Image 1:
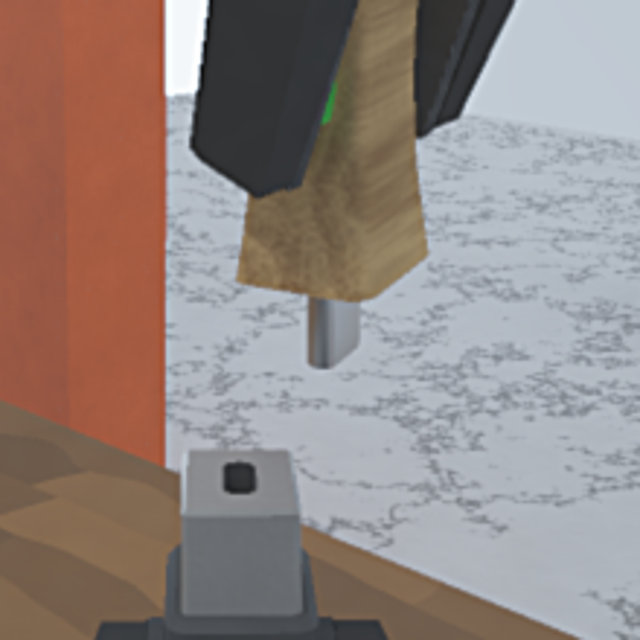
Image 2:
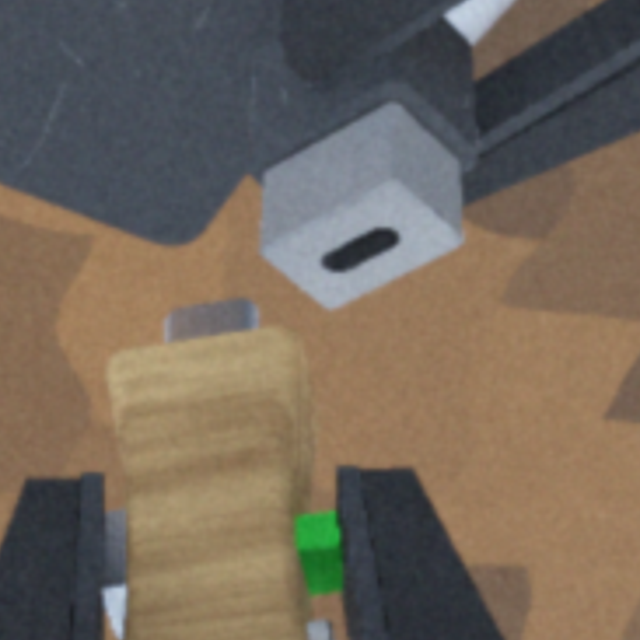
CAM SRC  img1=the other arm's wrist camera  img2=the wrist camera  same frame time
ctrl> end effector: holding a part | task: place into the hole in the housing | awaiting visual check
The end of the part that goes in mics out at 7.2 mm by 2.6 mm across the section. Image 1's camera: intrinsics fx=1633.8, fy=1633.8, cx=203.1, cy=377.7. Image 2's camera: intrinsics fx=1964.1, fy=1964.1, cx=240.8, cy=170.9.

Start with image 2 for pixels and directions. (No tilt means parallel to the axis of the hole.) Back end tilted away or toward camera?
toward

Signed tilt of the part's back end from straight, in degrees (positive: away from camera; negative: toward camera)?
-2.5°

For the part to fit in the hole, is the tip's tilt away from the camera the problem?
Yes

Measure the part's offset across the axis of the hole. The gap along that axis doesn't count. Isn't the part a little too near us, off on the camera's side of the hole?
Yes

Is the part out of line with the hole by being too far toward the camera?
Yes

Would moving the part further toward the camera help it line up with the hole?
No

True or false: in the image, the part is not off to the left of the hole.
False

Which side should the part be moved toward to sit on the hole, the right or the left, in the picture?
right

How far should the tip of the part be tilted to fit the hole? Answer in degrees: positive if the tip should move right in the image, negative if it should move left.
+4.7°

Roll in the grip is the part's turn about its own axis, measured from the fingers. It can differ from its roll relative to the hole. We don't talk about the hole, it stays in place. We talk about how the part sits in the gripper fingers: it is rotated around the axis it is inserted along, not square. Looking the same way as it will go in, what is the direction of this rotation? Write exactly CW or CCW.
CCW

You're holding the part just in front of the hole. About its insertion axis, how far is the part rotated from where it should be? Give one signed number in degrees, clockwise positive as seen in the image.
+29.4°

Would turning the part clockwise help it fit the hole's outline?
No.

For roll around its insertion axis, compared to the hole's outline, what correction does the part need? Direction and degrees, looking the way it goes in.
Counterclockwise 29.4°
